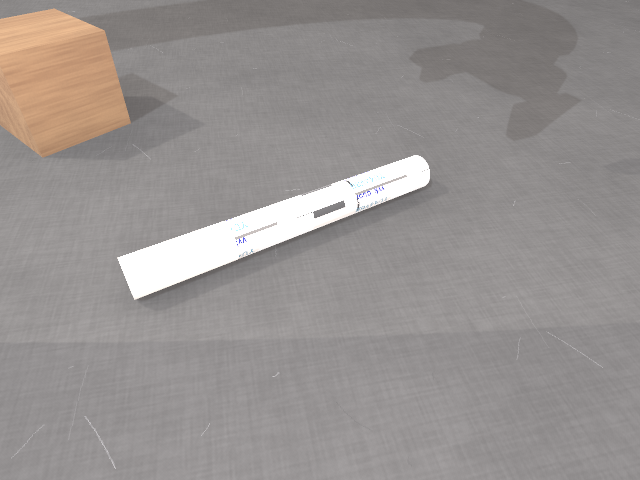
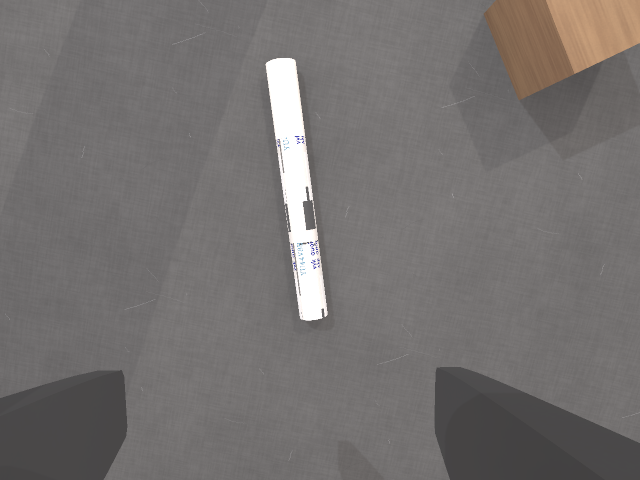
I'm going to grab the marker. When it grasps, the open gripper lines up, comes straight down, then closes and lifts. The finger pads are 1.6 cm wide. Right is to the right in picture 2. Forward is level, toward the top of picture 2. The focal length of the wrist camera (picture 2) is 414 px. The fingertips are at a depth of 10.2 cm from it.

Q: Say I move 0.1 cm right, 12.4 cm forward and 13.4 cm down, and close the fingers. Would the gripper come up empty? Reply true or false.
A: false
